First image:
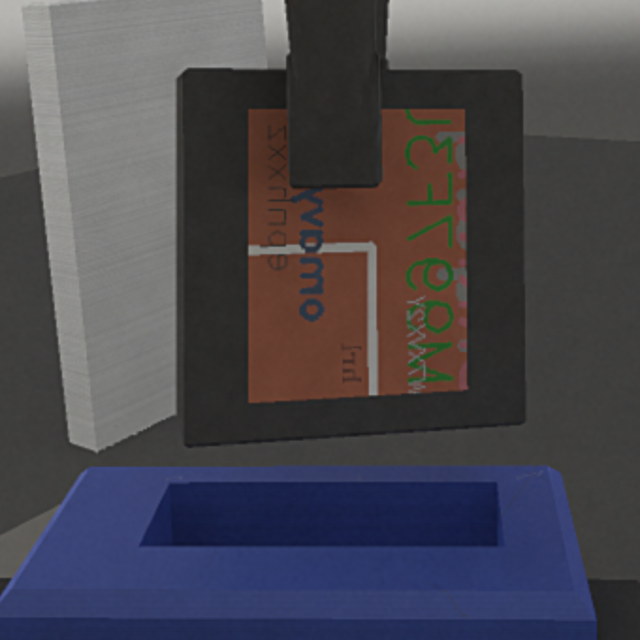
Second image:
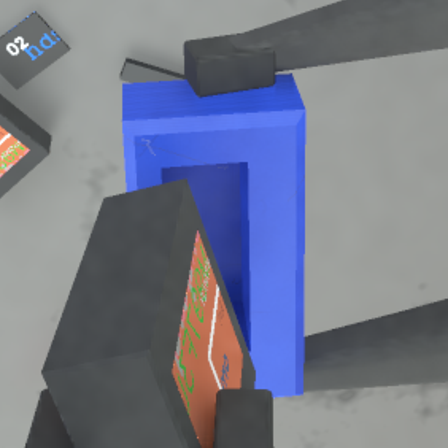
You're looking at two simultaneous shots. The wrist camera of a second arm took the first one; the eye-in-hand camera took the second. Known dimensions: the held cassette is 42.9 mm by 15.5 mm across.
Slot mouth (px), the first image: (326, 512)
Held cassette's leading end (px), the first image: (348, 421)
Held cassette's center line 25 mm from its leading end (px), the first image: (347, 227)
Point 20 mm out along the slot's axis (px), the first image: (321, 360)
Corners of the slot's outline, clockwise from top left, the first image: (169, 482), (497, 481), (505, 546), (138, 546)
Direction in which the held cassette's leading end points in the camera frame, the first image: [0.01, 1.00, -0.03]
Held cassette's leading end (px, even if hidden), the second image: (182, 285)
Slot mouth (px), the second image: (208, 263)
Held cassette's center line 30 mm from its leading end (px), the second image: (160, 405)
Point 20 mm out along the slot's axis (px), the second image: (216, 332)
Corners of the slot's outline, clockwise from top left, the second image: (161, 167), (248, 161), (251, 351), (170, 358)
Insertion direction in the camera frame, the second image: [-0.11, -0.33, 0.94]
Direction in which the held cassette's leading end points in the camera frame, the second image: [0.06, -0.33, 0.94]
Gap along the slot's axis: 10 mm
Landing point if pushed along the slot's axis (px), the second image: (179, 254)
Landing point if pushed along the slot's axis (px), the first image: (350, 492)

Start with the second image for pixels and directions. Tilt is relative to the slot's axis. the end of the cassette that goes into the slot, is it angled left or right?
right

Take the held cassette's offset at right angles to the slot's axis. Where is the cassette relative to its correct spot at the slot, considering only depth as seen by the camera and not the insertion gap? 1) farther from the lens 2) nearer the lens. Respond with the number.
2

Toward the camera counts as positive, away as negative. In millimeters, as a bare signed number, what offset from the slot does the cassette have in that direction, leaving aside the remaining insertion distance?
3

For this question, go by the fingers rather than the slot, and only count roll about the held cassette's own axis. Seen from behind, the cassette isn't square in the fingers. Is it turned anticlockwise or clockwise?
anticlockwise

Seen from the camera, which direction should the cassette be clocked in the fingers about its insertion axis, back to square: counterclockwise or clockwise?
clockwise

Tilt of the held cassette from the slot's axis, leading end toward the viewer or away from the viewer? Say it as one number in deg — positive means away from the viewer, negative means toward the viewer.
1

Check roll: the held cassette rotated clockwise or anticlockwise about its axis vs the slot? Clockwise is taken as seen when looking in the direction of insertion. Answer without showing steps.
Anticlockwise

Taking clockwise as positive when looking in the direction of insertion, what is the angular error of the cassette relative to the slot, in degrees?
-16°

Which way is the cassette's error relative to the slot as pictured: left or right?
Left

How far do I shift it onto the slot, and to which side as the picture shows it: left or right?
5 mm to the right

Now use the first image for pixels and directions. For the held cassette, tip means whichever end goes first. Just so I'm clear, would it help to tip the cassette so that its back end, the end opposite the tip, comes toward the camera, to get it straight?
Yes

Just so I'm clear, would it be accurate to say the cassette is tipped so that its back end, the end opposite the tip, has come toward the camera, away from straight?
No
